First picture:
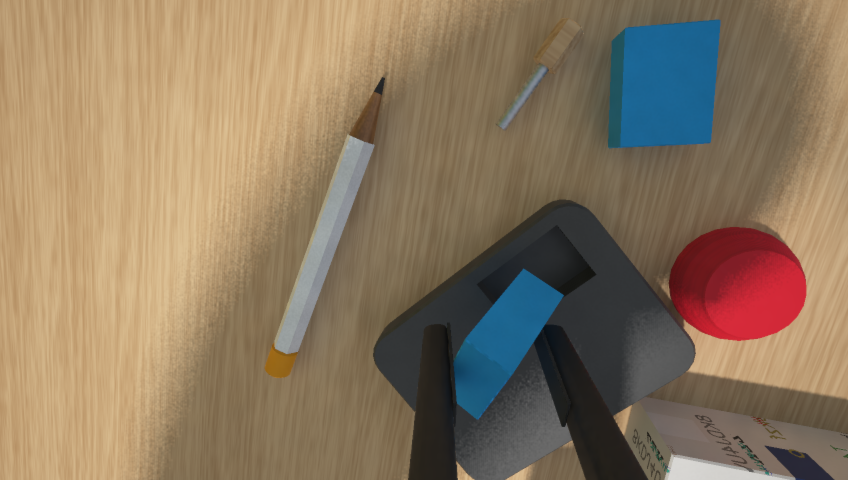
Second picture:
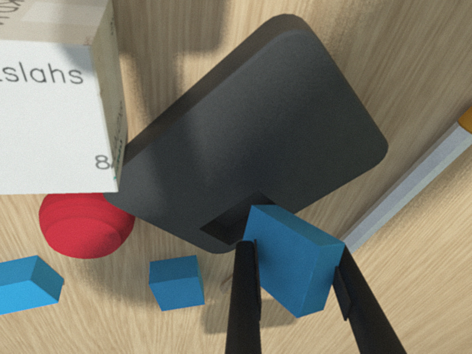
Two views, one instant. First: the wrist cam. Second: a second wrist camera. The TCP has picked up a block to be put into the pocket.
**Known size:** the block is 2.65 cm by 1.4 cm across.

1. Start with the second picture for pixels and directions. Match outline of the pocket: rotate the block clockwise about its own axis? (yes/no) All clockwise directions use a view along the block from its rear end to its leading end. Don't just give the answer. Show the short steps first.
Across its leading end, its midline runs from (248, 262) to (264, 204)
Matched to the pocket, that would run from (239, 261) to (273, 207)
So it's rolled about 25° counterclockwise
Final answer: yes

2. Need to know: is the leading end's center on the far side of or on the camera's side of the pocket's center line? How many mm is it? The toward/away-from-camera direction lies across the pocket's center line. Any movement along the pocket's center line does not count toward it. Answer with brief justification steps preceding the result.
The second picture: leading end at (256, 234), pocket at (242, 220)
The first picture: leading end at (526, 307), pocket at (535, 279)
Let g be the gap along the axis, d the offset away from the second picture's camera, and s the offset to the right in the second picture
s ≈ 4.5 mm
In the second picture it looks 6.7 mm out along the axis: 0.8 g + 0.6 d - 0.01 s = 6.7
In the first picture it looks 7.3 mm out along the axis: 0.3 g - 0.92 d - 0.24 s = 7.3
Solving: g = 12.3 mm, d = -5.1 mm
Final answer: camera's side, 5.1 mm

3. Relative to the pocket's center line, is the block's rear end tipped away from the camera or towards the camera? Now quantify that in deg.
towards, 17°

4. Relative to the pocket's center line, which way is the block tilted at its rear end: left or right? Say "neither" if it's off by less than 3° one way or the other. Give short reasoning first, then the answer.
Leading end at (256, 234)
30 mm back along its center line: (309, 272)
If it were straight, that would be at (271, 304)
The difference has a component of 43.4 px right
At about 2.85 px/mm, that's 43.4 / 2.85 = 15.2 mm
Its rear end leans asin(15.2 / 30) = 30° that way, so its leading end points left
Final answer: right

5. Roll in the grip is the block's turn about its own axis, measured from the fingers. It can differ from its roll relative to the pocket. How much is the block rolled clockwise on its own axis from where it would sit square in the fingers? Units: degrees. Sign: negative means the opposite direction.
16

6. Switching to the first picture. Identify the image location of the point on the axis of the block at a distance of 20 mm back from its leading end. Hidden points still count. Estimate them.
(498, 345)

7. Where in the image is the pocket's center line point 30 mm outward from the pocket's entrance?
(547, 309)

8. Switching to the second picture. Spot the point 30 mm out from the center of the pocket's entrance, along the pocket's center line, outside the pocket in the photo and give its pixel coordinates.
(254, 281)

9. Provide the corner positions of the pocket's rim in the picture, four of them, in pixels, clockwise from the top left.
(198, 229), (258, 190), (286, 211), (229, 245)

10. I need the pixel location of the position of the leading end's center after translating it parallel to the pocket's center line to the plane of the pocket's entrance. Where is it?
(251, 211)

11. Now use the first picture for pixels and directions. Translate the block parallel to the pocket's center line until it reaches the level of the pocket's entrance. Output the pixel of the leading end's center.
(523, 295)

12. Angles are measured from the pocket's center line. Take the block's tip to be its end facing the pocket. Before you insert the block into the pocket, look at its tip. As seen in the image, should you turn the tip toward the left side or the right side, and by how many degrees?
The left side, 33 degrees

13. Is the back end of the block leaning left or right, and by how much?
Left, 33°
